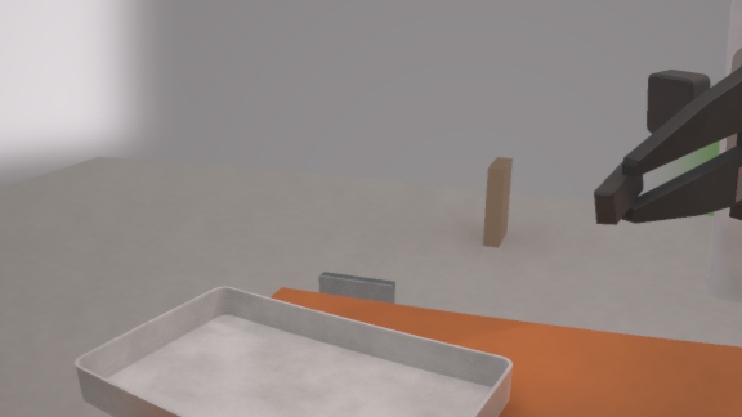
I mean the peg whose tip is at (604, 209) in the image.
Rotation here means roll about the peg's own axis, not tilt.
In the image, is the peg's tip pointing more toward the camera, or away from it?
toward
